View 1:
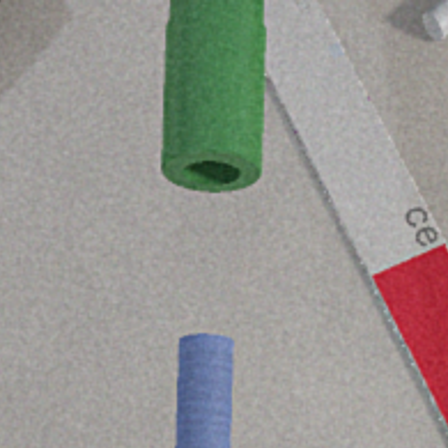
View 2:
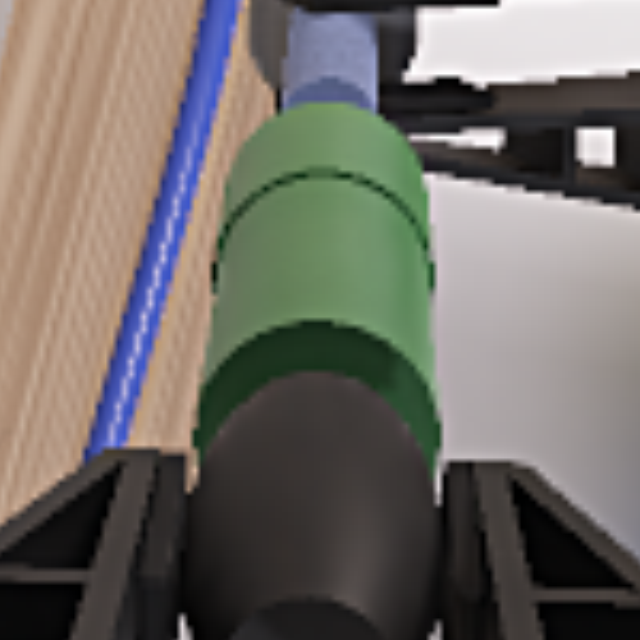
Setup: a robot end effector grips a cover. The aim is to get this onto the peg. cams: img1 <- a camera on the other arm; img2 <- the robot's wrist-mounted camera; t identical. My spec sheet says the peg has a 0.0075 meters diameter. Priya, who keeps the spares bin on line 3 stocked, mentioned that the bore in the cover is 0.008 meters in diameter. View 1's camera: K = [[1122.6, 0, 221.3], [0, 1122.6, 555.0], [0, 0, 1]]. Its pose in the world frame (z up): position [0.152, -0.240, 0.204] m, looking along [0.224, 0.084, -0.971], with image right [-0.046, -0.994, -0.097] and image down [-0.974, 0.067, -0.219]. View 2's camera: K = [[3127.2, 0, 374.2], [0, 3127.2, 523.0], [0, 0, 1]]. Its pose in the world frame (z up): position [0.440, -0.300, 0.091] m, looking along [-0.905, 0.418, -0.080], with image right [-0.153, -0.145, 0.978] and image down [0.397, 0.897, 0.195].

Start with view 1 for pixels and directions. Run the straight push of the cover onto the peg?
Yes. It's lined up and straight, so guide it straight on.
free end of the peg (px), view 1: (206, 341)
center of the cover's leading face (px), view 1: (211, 173)
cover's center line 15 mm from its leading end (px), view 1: (214, 67)
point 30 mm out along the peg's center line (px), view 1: (213, 126)
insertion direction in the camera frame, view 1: [-0.03, 1.00, -0.07]
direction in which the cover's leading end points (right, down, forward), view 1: [-0.03, 1.00, -0.07]
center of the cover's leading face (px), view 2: (326, 201)
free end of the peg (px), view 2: (328, 126)
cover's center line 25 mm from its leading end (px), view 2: (322, 300)
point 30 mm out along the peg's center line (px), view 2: (325, 225)
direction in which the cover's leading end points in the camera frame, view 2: [-0.01, -0.34, 0.94]
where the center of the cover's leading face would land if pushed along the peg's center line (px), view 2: (328, 126)
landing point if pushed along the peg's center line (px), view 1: (206, 341)
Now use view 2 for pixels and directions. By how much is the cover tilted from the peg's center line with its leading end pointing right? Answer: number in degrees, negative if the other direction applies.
0
